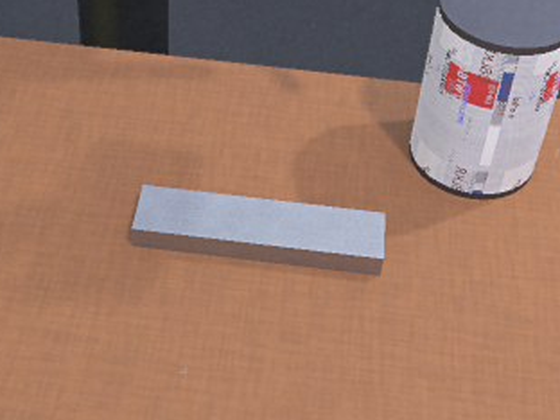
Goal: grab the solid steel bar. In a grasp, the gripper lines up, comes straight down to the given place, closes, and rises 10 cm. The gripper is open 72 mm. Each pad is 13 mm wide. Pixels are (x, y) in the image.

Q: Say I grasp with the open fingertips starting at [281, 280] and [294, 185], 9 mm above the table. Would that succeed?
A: Yes.
